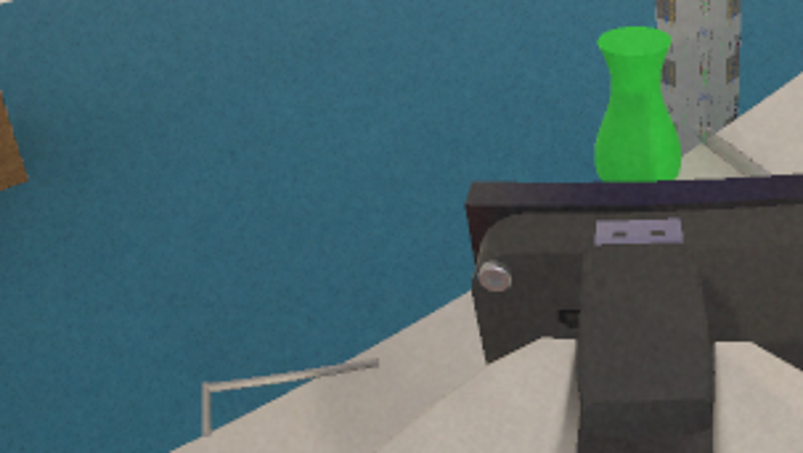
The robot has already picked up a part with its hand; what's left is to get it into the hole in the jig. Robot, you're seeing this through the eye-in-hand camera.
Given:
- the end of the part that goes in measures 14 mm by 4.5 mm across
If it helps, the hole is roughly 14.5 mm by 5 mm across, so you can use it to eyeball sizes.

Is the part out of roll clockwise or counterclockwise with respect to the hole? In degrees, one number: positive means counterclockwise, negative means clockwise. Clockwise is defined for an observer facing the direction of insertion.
0

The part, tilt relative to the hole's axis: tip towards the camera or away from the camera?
away

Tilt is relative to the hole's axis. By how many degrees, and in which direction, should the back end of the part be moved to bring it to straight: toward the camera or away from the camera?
2°, away from the camera

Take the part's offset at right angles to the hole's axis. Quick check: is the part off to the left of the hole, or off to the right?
It's off to the right.

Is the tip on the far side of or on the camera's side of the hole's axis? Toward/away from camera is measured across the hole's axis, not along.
camera's side
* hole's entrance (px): (594,319)
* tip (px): (638,230)
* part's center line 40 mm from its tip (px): (647,402)
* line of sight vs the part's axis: 35°
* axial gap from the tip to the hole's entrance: 0.009 m
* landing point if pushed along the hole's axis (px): (637,200)
